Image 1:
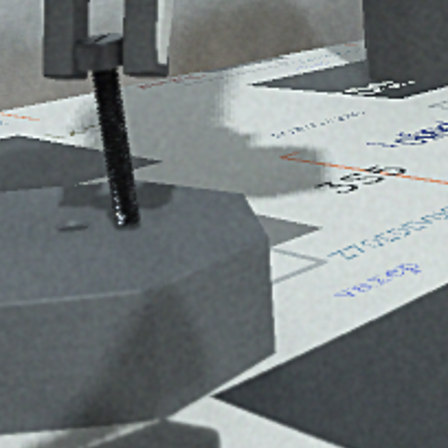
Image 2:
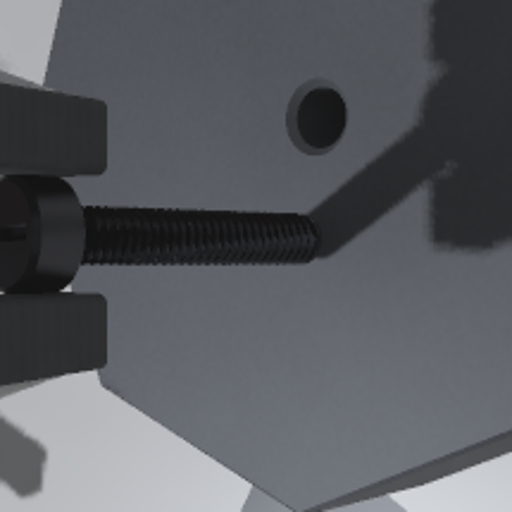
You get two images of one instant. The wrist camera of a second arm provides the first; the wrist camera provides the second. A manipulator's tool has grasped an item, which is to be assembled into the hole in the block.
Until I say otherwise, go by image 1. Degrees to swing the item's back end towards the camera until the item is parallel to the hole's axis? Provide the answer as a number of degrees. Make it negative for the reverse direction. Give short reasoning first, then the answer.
If it were straight, the item would be seen about 74° from end-on
It's seen about 69° from end-on
Its back end leans 74 - 69 = 5° nearer to the camera, so its tip points further from the camera
=> -5
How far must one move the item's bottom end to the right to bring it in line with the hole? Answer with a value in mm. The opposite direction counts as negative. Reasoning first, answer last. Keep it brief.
Tip at (127, 221), hole at (72, 225)
Gap along the axis ≈ 1.6 mm
Pushed straight in, it lands at (128, 228)
Its miss has a component of 55.3 px to the right
Scale that way ≈ 4.5 px/mm
Offset = 55.3 / 4.5 = 12.3 mm
=> -12.3
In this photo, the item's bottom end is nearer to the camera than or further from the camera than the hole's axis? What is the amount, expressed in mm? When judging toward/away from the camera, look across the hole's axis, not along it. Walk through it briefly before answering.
Image 1: tip at (127, 221), hole at (72, 225)
Image 2: tip at (303, 239), hole at (316, 117)
Let g be the gap along the axis, d the offset away from image 1's camera, and s the offset to the right in image 1
s ≈ 12.3 mm
In image 1 it looks -0.4 mm out along the axis: 0.96 g + 0.27 d - 0.01 s = -0.4
In image 2 it looks -0.3 mm out along the axis: 0.6 g - 0.65 d - 0.46 s = -0.3
Solving: g = 1.6 mm, d = -6.8 mm
=> 6.8 mm nearer
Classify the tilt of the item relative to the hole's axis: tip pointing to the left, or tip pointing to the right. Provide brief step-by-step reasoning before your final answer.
Tip at (127, 221)
30 mm back along its center line: (107, 89)
If it were straight, that would be at (115, 86)
The difference has a component of 8.3 px to the left
At about 4.72 px/mm, that's 8.3 / 4.72 = 1.8 mm
Its back end leans asin(1.8 / 30) = 3° that way, so its tip points to the right
=> right
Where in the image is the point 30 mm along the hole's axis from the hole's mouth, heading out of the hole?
(58, 94)
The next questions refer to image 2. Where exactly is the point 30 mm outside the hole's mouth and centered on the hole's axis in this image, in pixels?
(131, 96)
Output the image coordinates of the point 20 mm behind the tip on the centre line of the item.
(171, 236)
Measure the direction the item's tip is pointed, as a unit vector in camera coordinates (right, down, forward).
[0.79, 0.01, 0.61]
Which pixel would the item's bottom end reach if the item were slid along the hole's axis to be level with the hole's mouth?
(312, 239)
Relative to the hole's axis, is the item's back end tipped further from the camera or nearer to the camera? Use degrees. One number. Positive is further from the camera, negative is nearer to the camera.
+6
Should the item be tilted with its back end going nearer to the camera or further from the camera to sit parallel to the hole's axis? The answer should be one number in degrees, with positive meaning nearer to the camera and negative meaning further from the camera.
+6
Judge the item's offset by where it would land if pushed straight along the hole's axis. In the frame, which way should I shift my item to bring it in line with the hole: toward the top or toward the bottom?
top
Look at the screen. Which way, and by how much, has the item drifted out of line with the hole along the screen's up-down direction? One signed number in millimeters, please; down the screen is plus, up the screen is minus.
+14.0 mm
